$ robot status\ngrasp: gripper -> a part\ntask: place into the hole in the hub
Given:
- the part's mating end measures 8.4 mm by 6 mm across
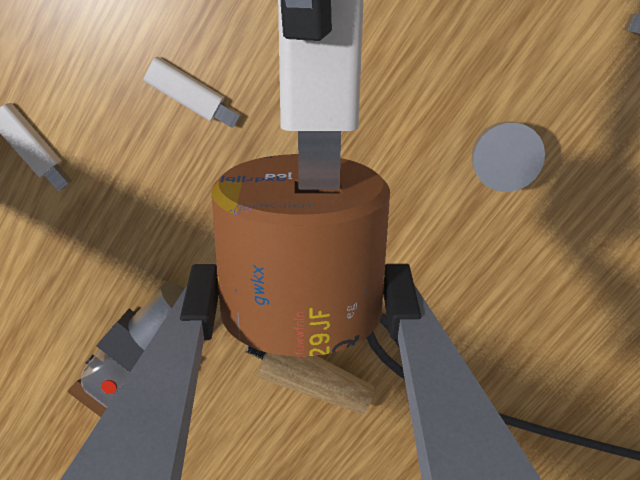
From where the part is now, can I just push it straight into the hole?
Yes. It's lined up and straight, so guide it straight in.
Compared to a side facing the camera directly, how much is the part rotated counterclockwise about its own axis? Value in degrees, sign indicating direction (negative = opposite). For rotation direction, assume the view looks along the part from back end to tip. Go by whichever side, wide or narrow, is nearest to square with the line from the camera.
2
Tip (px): x=318, y=184
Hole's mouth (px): x=317, y=186
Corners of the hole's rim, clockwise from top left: x=295, y=180, x=339, y=180, x=341, y=193, x=294, y=193
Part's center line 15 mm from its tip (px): x=319, y=113
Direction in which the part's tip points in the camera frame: [-0.01, 0.89, 0.45]
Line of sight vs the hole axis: 68°
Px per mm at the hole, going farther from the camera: 1.8
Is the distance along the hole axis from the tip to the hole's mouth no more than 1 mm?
Yes
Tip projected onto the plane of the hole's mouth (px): x=318, y=186
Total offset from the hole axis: 0 mm
